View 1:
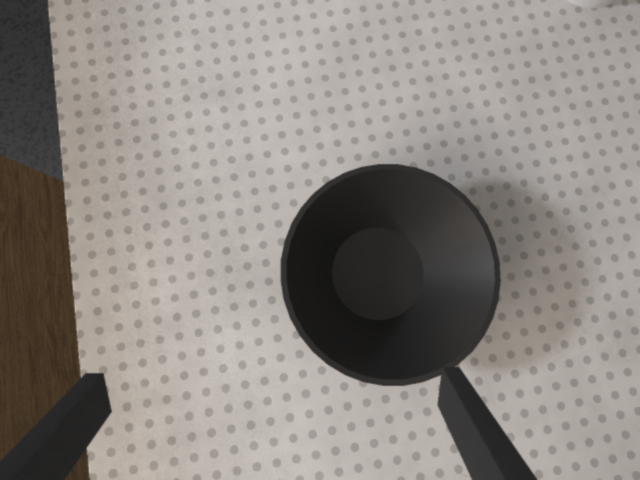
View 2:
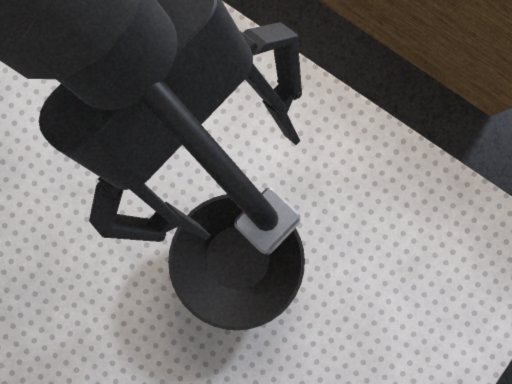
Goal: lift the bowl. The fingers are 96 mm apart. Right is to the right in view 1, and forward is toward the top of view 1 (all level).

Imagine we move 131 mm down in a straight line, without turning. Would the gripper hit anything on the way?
Yes
